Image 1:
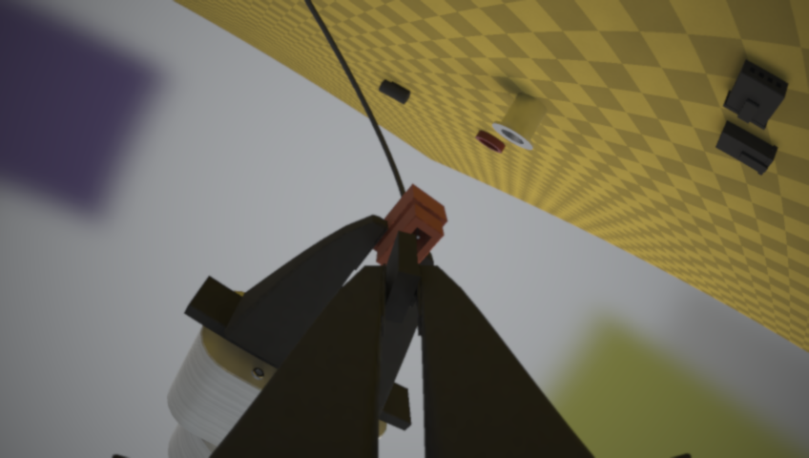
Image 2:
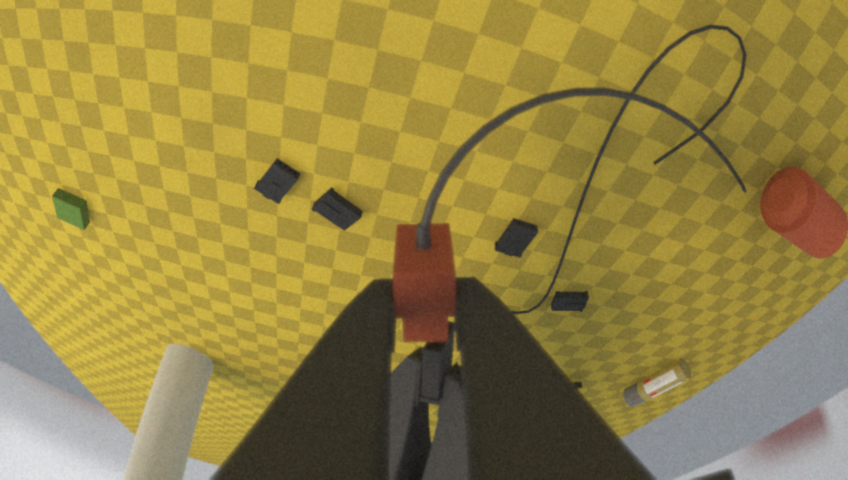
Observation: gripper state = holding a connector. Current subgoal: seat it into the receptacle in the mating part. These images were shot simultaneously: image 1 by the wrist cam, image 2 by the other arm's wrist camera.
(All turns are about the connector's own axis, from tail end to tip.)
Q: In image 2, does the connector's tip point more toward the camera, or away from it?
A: toward
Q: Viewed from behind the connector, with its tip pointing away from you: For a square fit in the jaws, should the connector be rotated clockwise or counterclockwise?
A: counterclockwise
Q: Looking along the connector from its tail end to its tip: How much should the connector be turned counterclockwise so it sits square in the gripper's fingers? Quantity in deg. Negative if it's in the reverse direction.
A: 17
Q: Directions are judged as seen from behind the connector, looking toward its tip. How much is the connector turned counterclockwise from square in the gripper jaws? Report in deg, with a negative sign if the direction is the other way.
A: -17
